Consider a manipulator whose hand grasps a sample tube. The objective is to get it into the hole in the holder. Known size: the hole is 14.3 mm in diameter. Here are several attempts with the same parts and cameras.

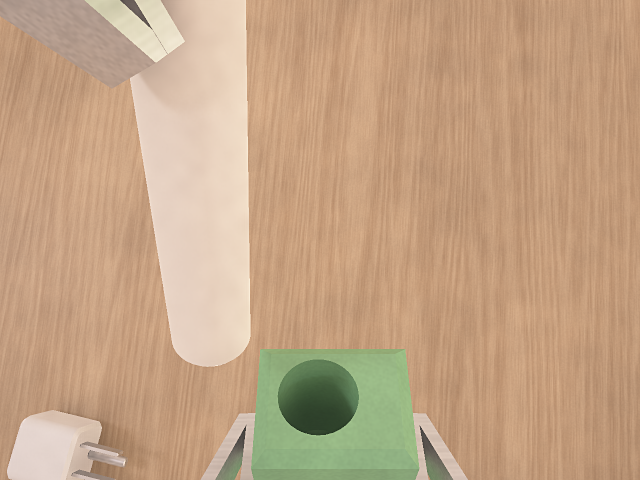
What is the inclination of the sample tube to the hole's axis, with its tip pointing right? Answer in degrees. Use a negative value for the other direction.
-5
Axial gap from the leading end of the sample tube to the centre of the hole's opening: 10 mm

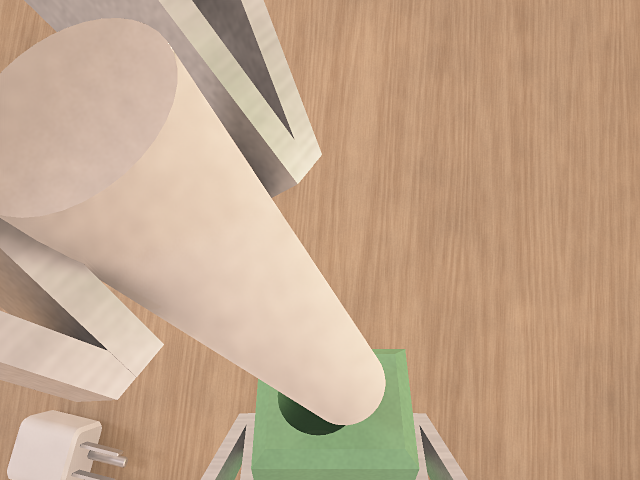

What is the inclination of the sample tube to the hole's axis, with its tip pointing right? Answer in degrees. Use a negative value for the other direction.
14
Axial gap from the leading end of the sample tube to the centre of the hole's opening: 9 mm

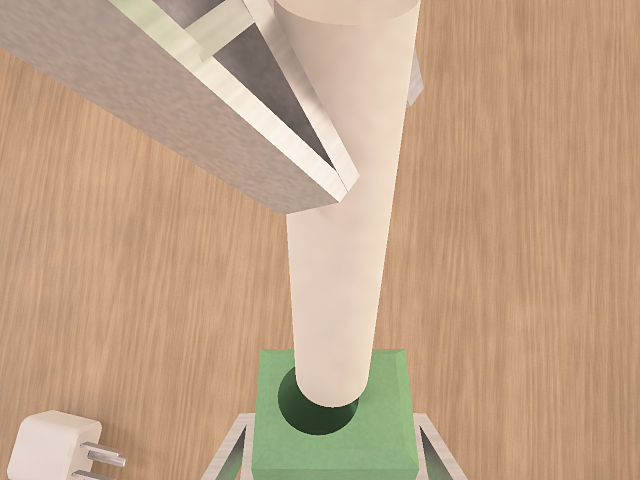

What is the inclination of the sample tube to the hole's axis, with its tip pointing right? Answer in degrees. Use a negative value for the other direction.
0
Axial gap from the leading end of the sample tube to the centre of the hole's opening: 0 mm

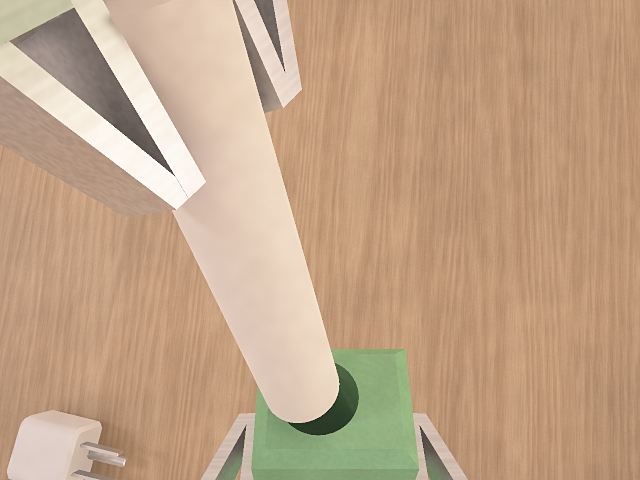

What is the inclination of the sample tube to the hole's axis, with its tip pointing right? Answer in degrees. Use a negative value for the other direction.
10
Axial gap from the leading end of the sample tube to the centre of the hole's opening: 3 mm

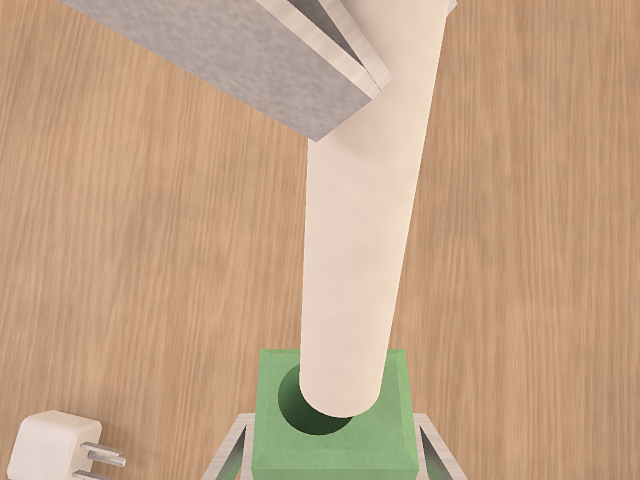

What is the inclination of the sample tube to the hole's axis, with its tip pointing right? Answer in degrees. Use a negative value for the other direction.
-2
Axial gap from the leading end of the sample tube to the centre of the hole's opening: 9 mm

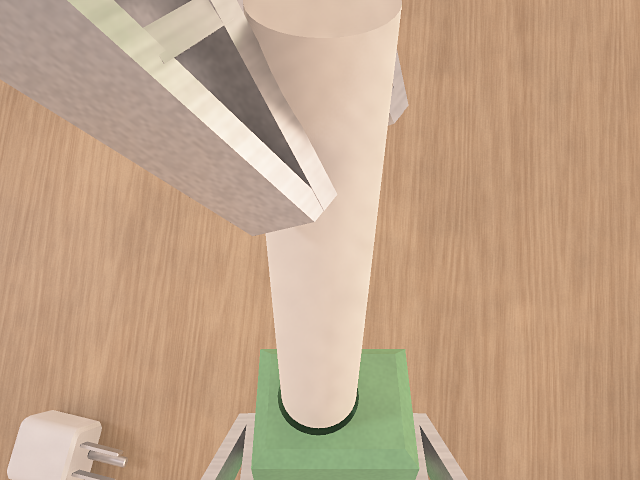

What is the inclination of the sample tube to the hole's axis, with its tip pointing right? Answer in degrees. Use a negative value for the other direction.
0
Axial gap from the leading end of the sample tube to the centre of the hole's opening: 1 mm

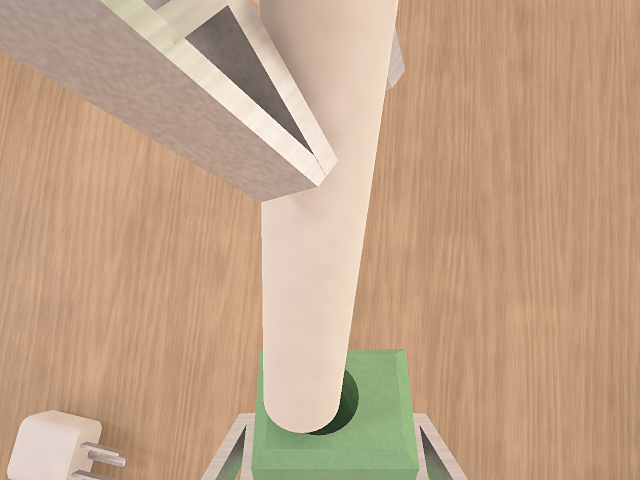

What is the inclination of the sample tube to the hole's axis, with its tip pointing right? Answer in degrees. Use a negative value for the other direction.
-3
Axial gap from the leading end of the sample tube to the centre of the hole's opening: 2 mm

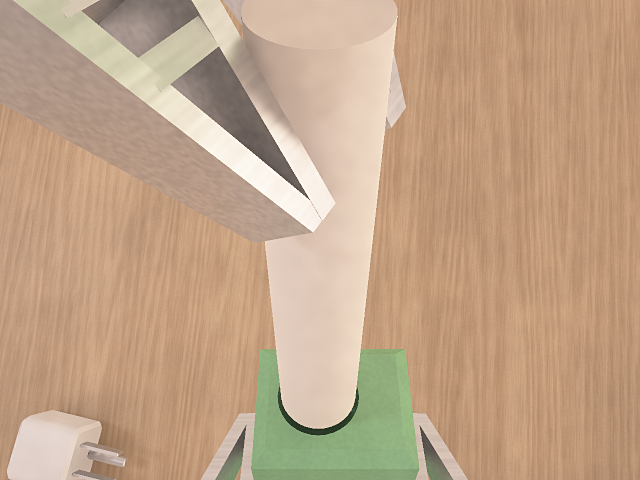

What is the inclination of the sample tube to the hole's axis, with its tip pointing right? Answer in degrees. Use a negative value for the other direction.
0
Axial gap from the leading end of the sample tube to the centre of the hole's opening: 0 mm
